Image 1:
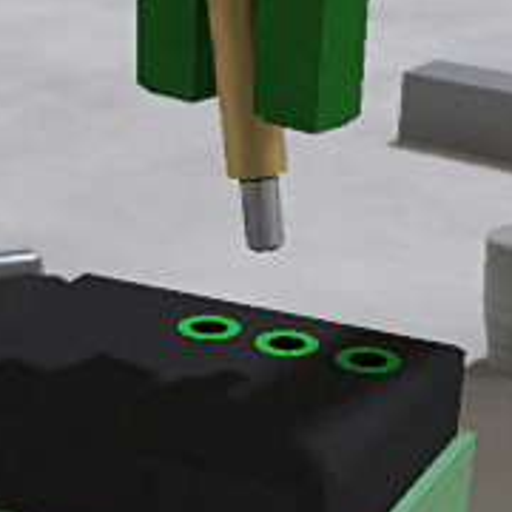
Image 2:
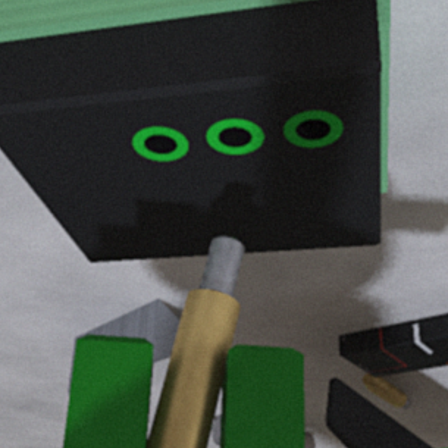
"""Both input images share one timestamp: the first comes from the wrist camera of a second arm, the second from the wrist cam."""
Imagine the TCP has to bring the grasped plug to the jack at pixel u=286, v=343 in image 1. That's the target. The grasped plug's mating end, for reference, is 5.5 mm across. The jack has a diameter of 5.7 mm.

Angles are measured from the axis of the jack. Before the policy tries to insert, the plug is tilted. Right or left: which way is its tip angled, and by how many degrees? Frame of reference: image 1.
Right, 9.0 degrees
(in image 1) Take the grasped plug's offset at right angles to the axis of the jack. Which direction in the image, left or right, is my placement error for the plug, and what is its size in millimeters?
Left, 3.7 mm
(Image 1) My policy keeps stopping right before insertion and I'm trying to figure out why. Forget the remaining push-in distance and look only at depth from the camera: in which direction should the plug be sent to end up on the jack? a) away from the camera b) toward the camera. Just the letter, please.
a
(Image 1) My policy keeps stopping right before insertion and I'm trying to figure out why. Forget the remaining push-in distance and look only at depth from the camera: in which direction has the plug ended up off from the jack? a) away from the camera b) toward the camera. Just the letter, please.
b
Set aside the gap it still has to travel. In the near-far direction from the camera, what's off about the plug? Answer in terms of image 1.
It's too near the camera.
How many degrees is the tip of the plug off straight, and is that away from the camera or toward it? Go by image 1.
6.1°, toward the camera
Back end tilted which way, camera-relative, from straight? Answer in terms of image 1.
Away from the camera.
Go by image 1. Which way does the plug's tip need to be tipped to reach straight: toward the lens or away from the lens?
Away from the lens, by 6.1°.
